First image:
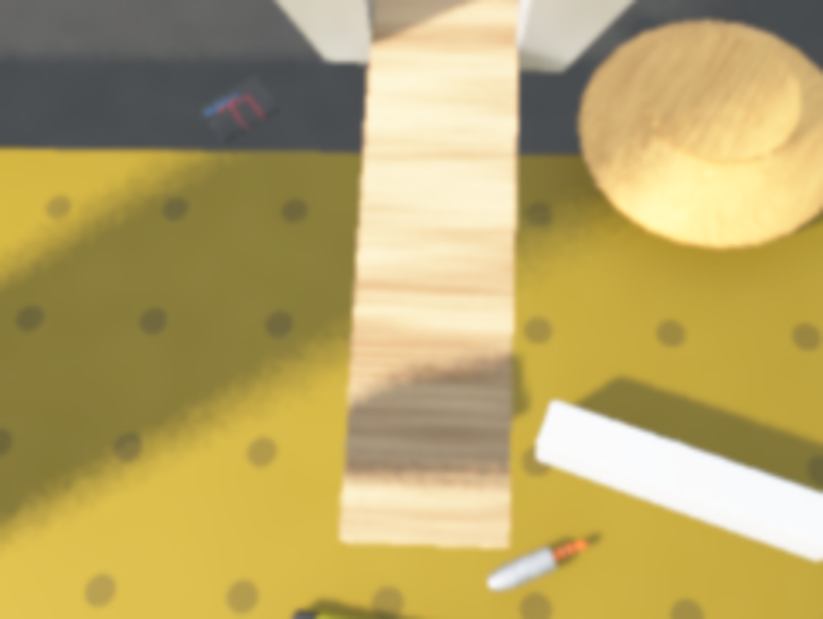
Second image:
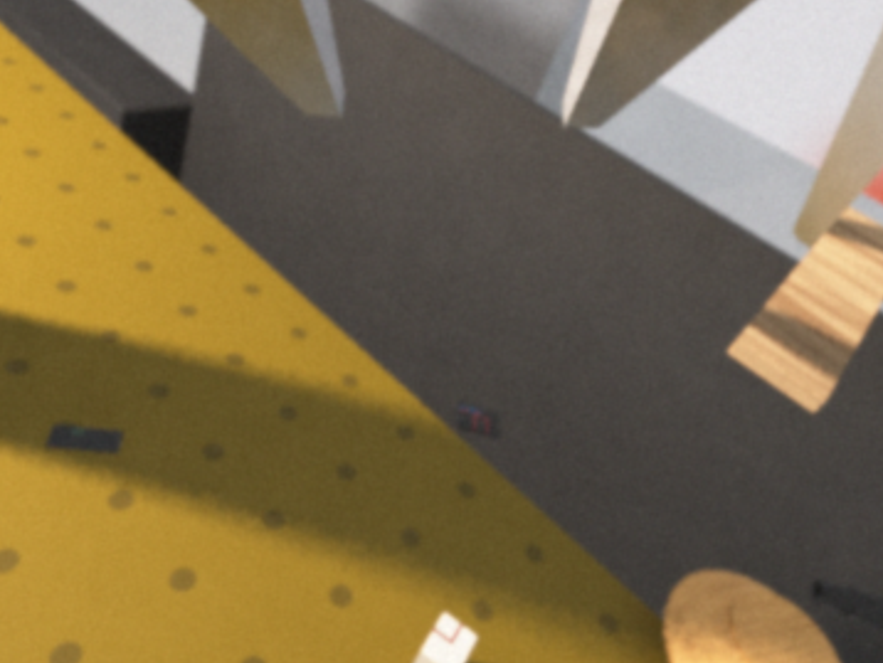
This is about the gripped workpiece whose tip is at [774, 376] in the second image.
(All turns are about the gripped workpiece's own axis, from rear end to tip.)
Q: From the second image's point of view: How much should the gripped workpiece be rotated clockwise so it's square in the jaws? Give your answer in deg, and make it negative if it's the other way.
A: 5
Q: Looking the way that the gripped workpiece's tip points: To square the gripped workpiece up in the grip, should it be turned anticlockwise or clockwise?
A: anticlockwise
